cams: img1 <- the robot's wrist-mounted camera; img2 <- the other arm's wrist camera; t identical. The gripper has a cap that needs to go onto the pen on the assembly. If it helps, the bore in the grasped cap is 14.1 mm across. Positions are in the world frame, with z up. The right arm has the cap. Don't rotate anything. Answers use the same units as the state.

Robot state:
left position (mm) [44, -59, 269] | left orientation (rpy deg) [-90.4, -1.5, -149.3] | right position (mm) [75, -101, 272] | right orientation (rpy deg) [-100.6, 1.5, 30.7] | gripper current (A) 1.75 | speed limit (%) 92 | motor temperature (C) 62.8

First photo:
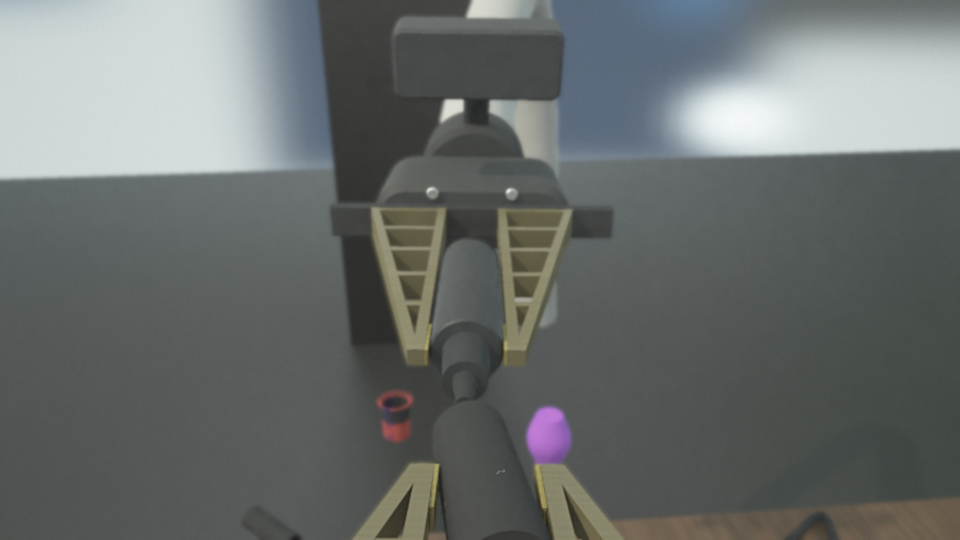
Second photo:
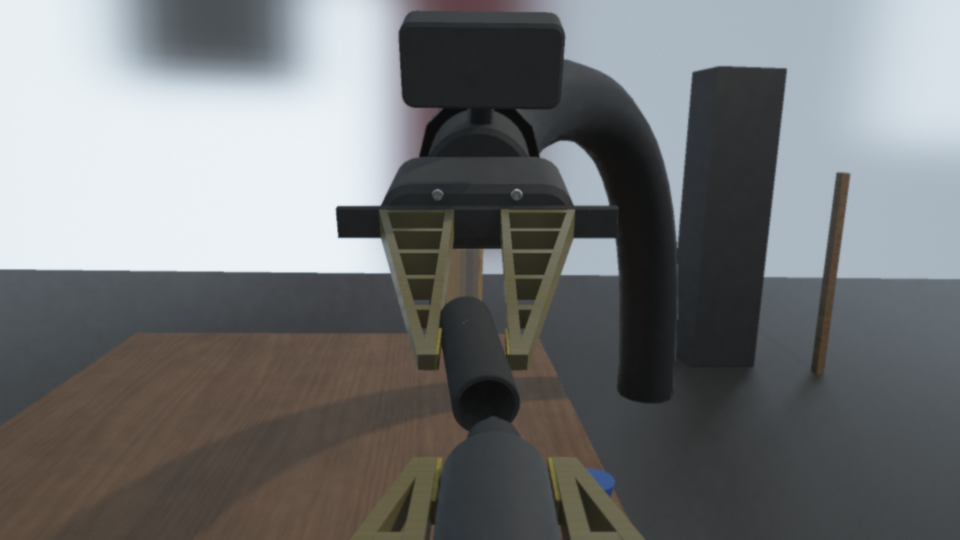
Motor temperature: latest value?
62.8 C

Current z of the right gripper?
272
